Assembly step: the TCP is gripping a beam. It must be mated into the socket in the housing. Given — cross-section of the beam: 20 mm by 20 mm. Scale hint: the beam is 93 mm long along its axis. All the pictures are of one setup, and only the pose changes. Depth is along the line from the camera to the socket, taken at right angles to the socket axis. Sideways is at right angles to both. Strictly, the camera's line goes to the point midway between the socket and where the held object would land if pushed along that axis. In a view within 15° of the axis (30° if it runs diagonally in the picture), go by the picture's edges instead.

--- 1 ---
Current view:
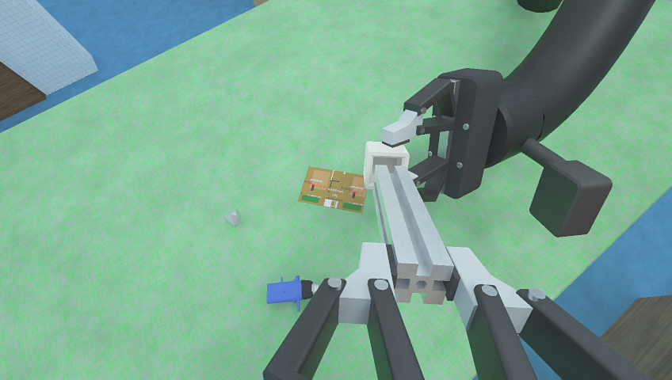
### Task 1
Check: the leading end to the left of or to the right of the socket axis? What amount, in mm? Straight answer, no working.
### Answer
0.0 mm
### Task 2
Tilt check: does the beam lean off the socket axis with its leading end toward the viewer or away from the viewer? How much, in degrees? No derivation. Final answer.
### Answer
0°
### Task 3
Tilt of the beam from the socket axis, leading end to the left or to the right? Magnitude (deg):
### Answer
0°
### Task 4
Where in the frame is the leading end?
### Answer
(388, 179)
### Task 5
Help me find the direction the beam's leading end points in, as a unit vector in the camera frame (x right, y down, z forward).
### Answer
[0.04, -0.46, 0.89]

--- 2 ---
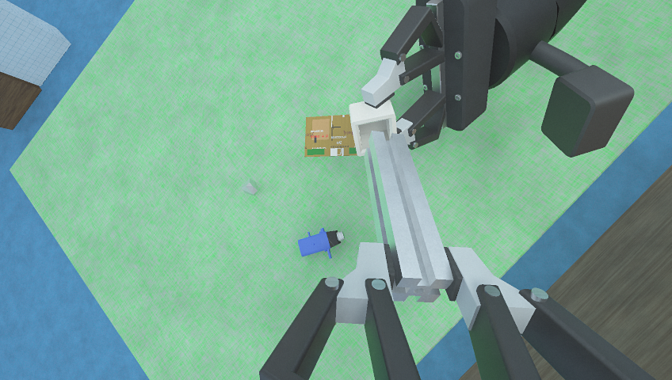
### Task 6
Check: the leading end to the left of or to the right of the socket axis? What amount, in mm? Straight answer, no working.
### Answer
Right, 3.5 mm
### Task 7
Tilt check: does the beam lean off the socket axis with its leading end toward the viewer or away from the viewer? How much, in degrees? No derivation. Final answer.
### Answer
0°
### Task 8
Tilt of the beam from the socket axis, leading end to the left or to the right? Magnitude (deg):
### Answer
0°
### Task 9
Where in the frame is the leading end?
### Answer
(383, 146)
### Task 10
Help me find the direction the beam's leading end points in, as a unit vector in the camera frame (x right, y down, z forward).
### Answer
[-0.03, -0.71, 0.70]

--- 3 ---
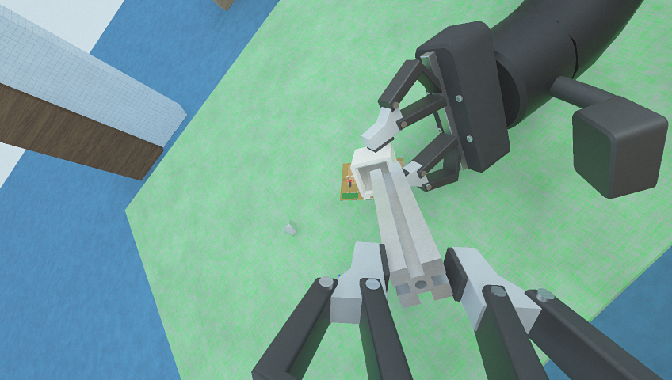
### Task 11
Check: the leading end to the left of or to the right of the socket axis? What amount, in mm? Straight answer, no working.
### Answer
Right, 9.0 mm
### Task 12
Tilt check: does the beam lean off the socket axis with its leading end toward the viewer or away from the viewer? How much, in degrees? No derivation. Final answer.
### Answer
Away, 9°
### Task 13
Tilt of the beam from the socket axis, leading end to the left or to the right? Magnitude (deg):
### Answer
Left, 8°
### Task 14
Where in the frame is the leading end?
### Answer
(388, 179)
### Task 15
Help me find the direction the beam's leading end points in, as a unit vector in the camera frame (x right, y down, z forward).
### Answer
[0.04, -0.46, 0.89]

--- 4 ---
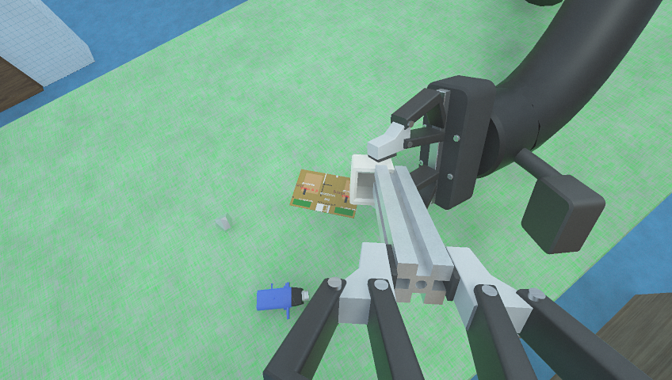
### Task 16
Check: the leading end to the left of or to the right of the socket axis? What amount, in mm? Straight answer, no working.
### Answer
Right, 12.4 mm
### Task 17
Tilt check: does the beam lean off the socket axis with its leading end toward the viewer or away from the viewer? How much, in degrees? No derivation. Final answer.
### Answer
Away, 2°
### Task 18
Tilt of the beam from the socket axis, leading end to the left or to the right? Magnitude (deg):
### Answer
Left, 1°
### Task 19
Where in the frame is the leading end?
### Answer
(388, 179)
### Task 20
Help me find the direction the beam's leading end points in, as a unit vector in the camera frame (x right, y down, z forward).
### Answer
[0.04, -0.46, 0.89]

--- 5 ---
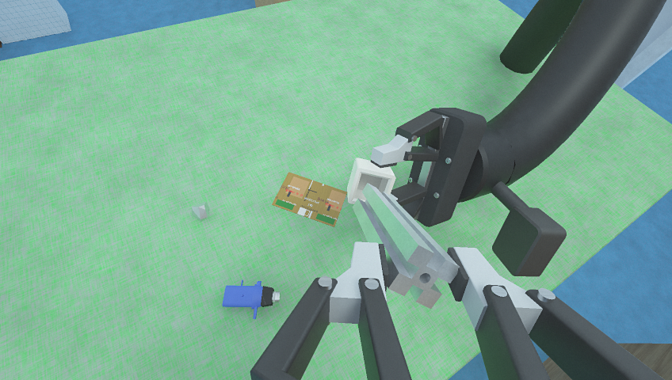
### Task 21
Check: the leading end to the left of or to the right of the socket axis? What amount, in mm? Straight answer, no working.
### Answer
Left, 1.7 mm
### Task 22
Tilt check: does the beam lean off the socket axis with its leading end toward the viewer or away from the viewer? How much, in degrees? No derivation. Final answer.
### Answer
Away, 7°
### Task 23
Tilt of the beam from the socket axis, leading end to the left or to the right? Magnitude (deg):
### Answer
Left, 8°
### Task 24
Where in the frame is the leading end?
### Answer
(371, 201)
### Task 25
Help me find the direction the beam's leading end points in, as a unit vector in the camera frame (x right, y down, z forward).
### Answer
[-0.08, -0.26, 0.96]

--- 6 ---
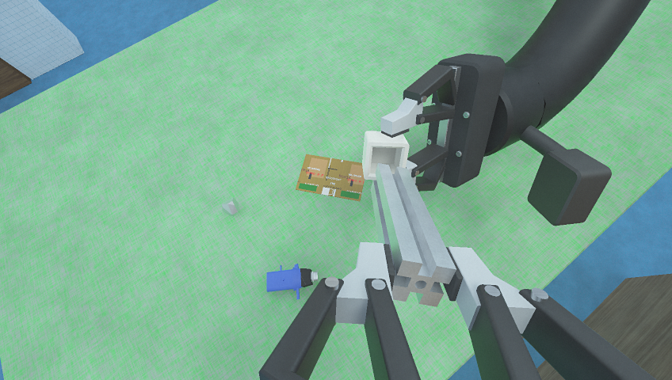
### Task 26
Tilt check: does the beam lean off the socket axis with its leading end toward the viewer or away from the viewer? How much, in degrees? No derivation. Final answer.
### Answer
Away, 3°
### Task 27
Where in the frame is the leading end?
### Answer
(388, 179)
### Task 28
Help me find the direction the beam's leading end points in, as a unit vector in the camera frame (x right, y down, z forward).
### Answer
[0.04, -0.46, 0.89]

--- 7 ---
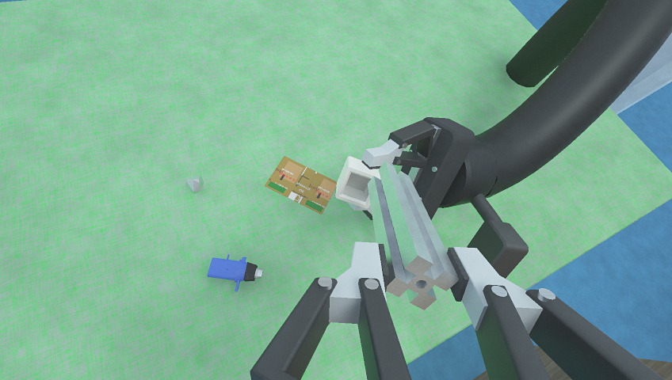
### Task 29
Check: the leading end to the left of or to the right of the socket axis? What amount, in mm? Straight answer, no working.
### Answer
Right, 22.1 mm
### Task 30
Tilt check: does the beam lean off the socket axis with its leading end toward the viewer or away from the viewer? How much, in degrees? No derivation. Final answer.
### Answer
Away, 1°
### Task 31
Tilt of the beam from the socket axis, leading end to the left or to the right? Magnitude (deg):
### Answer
Left, 1°
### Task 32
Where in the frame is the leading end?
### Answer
(388, 180)
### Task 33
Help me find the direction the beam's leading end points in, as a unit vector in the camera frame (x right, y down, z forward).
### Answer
[0.04, -0.45, 0.89]

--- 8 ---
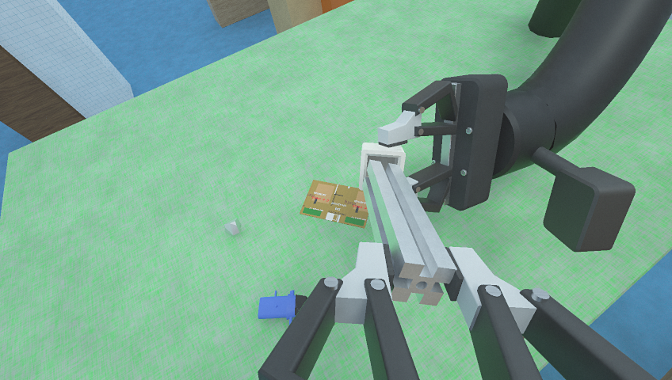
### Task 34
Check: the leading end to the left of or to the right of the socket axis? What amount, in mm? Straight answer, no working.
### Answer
Left, 1.2 mm
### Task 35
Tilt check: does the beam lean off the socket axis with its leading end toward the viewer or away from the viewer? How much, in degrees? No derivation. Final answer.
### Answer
Toward, 9°
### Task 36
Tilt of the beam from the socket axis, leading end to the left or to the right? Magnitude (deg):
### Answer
Left, 6°
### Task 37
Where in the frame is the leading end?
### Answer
(380, 175)
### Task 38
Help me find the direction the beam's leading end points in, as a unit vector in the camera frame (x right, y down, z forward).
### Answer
[-0.03, -0.49, 0.87]
